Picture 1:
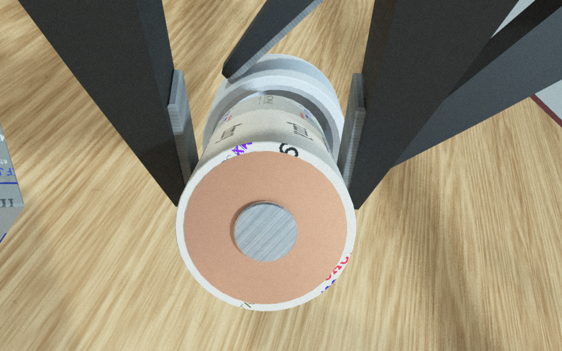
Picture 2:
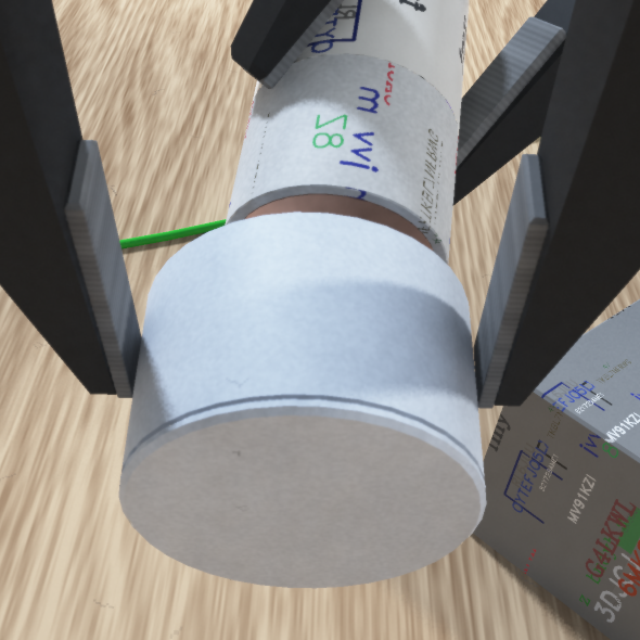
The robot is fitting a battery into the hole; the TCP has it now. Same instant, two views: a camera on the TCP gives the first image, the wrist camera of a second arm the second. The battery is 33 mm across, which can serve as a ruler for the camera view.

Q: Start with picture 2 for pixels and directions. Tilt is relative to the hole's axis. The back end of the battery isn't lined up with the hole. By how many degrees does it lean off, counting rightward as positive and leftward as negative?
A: +6.4°
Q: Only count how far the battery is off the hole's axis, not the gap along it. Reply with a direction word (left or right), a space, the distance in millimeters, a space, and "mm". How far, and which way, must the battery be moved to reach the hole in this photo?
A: left 3.5 mm
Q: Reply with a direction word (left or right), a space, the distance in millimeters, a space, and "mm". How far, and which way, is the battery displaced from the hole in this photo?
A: right 3.5 mm
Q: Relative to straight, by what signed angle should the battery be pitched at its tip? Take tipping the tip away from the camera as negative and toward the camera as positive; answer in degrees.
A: +6.2°
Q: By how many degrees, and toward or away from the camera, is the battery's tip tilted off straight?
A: 6.2 degrees, away from the camera.
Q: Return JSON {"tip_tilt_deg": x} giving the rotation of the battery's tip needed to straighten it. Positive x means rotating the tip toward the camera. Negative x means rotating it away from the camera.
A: {"tip_tilt_deg": 6.2}
